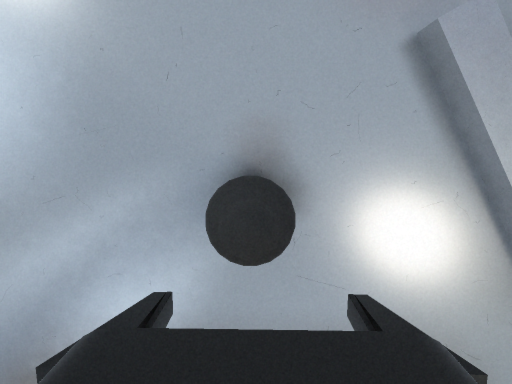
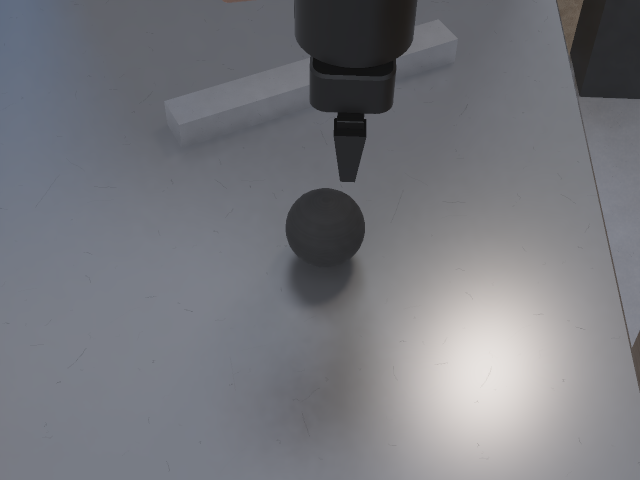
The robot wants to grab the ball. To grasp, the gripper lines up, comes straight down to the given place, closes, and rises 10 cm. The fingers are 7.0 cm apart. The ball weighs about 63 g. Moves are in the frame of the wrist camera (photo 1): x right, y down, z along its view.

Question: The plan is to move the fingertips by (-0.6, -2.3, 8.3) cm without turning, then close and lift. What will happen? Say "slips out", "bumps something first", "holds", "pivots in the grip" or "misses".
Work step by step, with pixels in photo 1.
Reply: Open fingertips: (197, 223) and (302, 224)
Their height above the table: 2.5 cm
Way in: clear.
The fingers overlap it by 3.3 cm from their tips.
Width at the pads: 5.7 cm
Once gripped, the pads press on it head-on.
Weight: about 63 g
Center of mass: (250, 219), 0.4 cm horizontally from the middle of where it's gripped
The pads can hold that.
Answer: holds

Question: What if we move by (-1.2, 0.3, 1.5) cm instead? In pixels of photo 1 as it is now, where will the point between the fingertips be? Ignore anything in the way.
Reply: (232, 299)

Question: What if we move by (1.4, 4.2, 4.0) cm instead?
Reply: (285, 356)

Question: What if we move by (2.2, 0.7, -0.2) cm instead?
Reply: (315, 322)
